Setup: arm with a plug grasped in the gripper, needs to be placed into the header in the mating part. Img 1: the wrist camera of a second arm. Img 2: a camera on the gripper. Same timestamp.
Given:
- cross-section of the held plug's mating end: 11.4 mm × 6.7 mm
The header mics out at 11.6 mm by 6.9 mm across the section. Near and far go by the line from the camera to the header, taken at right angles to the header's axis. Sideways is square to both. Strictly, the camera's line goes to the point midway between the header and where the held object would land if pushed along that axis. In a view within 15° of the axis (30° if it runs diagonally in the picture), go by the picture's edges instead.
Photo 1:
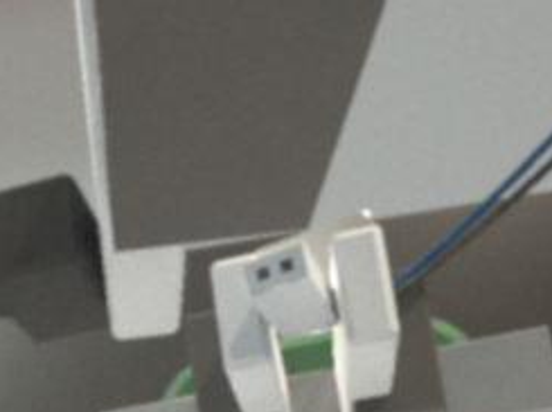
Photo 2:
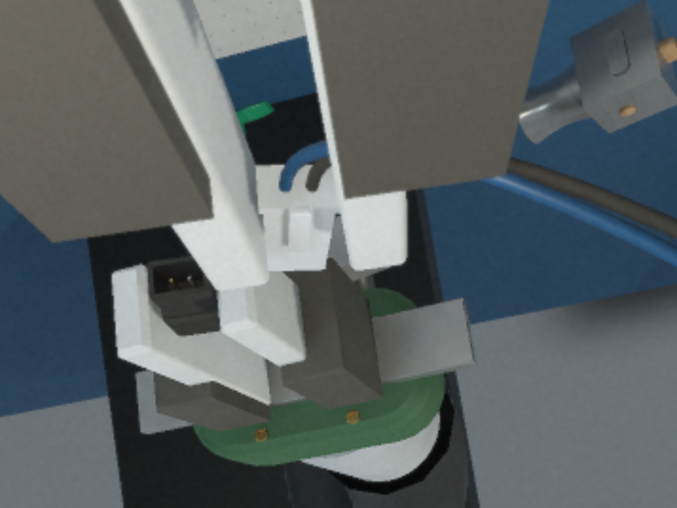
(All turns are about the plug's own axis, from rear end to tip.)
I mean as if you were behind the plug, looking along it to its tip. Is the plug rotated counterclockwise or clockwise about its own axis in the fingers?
clockwise
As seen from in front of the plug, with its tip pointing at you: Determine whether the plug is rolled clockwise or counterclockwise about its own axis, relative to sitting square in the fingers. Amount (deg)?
3° counterclockwise
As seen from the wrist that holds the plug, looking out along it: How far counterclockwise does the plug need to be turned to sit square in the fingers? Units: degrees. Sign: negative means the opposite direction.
3
